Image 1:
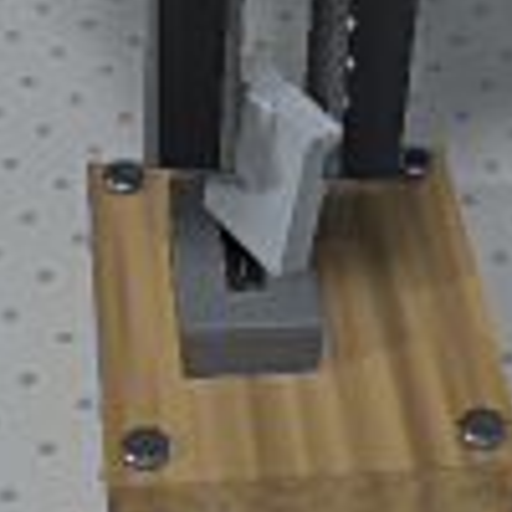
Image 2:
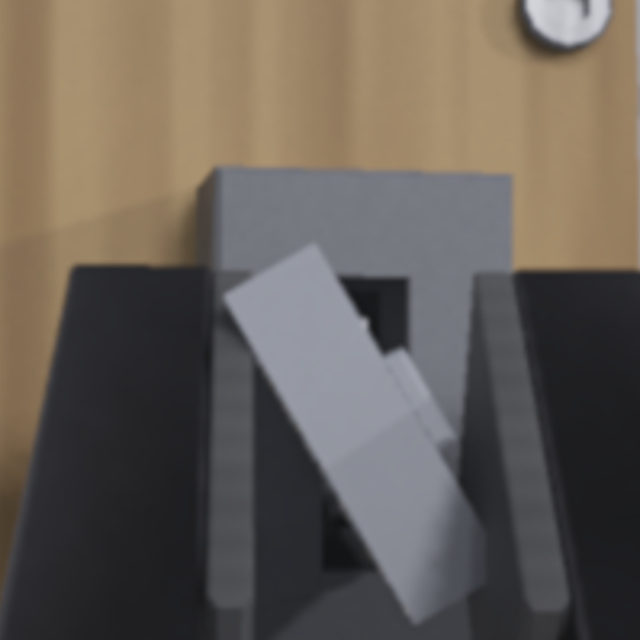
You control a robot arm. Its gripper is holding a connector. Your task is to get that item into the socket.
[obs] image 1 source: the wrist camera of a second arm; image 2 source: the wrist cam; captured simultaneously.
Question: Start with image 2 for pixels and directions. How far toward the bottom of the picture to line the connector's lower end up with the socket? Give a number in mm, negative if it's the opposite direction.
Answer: 0

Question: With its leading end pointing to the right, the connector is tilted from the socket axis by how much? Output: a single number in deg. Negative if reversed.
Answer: 8

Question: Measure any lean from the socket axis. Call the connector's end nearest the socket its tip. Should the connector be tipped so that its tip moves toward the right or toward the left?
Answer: Its tip should move toward the left.

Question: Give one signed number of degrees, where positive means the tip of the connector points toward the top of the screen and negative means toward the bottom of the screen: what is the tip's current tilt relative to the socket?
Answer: 3

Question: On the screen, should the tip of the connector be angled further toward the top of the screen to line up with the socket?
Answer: No

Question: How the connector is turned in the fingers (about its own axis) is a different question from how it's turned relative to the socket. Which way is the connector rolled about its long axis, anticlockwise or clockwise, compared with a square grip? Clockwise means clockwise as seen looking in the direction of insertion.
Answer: Anticlockwise

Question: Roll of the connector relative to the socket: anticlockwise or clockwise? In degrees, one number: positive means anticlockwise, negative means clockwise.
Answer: 31

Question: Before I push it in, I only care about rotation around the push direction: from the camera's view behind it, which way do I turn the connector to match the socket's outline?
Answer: Clockwise
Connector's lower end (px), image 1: [253, 237]
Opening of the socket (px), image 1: [241, 245]
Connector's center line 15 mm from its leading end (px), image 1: [270, 152]
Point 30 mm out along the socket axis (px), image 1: [246, 74]
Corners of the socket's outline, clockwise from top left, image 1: [216, 203], [254, 201], [268, 289], [228, 291]
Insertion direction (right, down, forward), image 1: [-0.01, 0.69, 0.72]
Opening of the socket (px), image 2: [366, 422]
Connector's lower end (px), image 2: [341, 428]
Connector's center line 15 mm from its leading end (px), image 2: [354, 430]
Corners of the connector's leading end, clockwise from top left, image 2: [234, 323], [303, 283], [449, 533], [380, 574]
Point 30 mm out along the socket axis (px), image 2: [480, 399]
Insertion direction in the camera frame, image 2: [-0.13, 0.12, 0.98]
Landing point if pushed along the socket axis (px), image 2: [338, 429]
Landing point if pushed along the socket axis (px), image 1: [253, 242]
